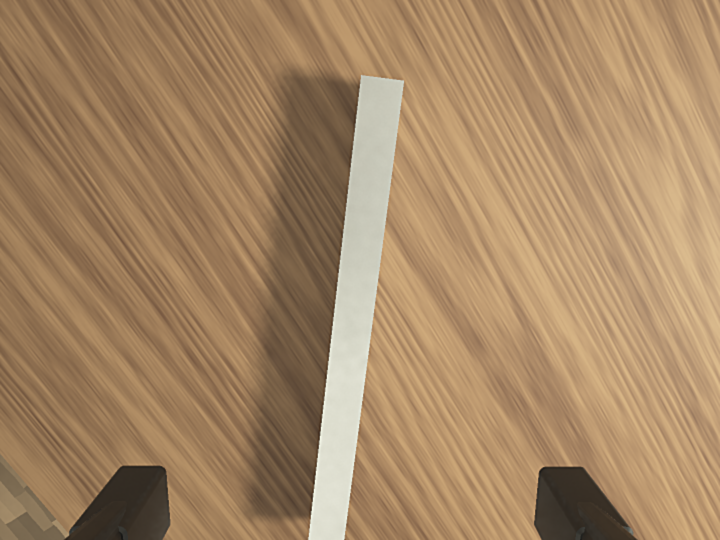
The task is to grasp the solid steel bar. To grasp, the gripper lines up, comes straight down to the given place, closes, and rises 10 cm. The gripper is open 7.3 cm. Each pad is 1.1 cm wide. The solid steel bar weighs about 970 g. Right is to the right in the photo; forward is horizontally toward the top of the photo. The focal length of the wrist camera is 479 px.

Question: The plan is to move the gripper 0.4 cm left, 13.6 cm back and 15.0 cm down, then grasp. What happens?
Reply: It swings in the fingers, since they grip too far from its center of mass.

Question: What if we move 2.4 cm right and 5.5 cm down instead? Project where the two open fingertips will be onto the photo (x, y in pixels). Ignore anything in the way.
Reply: [313, 379] and [546, 380]

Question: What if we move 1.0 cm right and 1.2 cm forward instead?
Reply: [216, 442] and [590, 443]

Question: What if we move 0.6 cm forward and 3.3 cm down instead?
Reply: [215, 392] and [491, 394]
